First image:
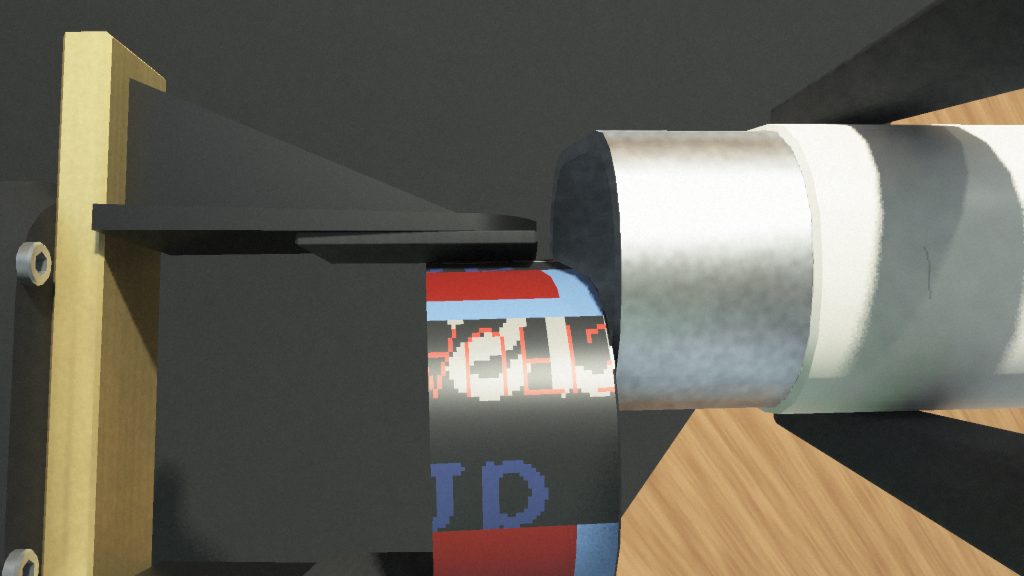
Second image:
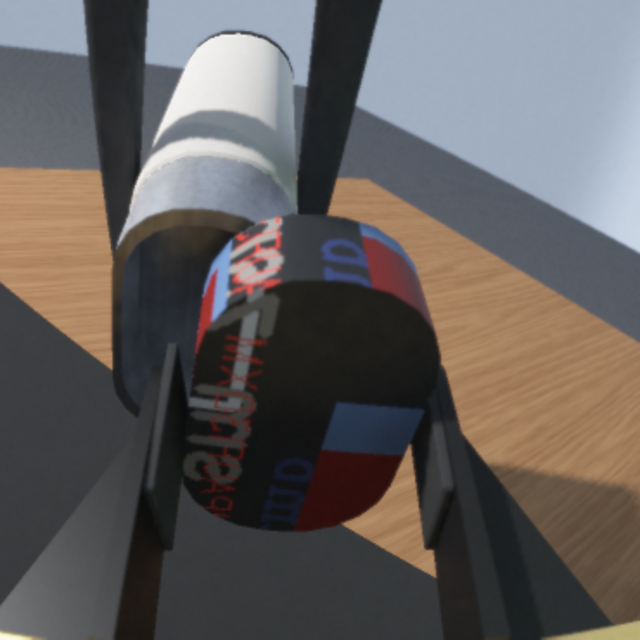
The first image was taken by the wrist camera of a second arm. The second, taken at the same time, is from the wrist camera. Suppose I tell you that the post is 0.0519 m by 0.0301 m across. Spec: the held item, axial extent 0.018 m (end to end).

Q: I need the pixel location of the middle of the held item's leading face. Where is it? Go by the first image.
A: (572, 409)
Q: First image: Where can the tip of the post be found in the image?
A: (577, 266)
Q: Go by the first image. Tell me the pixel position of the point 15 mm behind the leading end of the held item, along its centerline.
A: (450, 414)
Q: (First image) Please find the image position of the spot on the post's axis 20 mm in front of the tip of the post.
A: (411, 268)
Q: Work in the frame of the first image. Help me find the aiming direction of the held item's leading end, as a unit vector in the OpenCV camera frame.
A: [1.00, -0.03, 0.09]
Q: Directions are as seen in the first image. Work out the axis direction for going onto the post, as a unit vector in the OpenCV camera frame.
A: [1.00, -0.01, 0.09]
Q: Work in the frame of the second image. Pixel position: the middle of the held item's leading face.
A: (298, 355)
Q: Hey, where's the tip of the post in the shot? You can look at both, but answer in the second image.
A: (197, 338)
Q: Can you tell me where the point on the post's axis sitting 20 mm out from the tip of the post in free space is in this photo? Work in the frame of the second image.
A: (184, 423)
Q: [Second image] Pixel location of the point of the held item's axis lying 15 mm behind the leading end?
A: (301, 418)
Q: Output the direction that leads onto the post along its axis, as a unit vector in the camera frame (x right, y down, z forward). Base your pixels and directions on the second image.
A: [-0.01, -0.45, 0.89]
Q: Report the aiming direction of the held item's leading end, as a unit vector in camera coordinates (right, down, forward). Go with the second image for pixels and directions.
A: [-0.03, -0.44, 0.90]
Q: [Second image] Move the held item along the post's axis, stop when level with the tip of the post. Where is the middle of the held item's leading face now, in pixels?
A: (298, 354)
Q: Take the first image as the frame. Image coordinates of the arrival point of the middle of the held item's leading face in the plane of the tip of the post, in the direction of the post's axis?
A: (576, 409)
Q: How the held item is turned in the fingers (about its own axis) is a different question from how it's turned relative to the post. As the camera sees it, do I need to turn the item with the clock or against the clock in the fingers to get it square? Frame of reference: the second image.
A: against
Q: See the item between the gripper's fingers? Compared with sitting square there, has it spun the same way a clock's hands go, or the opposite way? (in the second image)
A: It has spun the same way as a clock's hands, by 11.0°.
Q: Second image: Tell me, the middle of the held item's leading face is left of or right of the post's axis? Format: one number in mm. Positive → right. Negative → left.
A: 17.6
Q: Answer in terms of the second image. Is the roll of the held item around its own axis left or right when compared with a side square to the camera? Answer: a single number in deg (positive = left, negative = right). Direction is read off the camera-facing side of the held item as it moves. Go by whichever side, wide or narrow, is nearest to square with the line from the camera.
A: -13.0
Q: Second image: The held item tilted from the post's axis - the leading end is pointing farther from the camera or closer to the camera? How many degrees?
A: farther, 0.3°
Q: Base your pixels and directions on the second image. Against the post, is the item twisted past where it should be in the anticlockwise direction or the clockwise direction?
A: clockwise
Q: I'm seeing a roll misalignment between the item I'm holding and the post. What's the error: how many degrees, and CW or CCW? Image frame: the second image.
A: 2.1° CW
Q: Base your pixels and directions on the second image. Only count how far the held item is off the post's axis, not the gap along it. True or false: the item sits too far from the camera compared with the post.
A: True
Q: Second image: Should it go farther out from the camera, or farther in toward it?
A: Farther in toward the camera, 1.9 mm.
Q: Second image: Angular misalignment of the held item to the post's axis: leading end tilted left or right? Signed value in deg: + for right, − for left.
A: -0.8
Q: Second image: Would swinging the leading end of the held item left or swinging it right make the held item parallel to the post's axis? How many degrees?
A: right, 0.8°
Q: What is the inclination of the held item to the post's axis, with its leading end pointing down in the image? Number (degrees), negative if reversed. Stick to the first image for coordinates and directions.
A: -0.9
